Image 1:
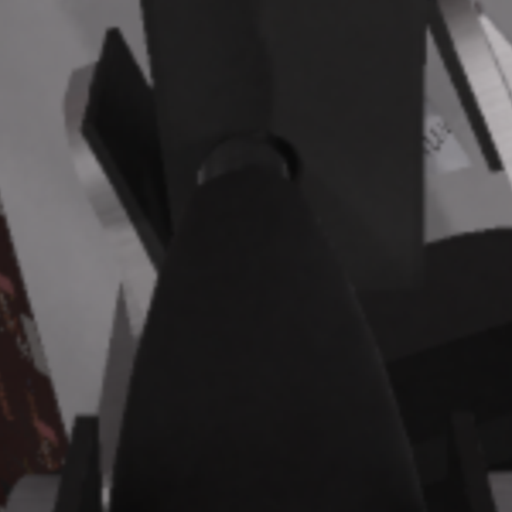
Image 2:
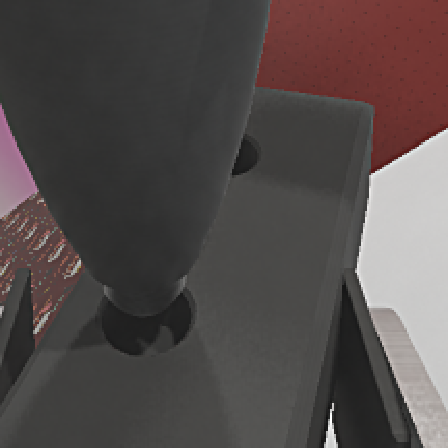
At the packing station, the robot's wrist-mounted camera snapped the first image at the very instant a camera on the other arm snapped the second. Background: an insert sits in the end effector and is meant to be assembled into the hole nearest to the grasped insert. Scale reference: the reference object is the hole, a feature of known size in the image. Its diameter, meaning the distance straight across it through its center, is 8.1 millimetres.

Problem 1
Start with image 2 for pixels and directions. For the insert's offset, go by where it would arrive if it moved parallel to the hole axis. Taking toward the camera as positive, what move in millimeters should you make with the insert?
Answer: 2.1 mm
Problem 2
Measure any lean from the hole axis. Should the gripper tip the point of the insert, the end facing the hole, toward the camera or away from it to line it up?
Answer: Toward the camera
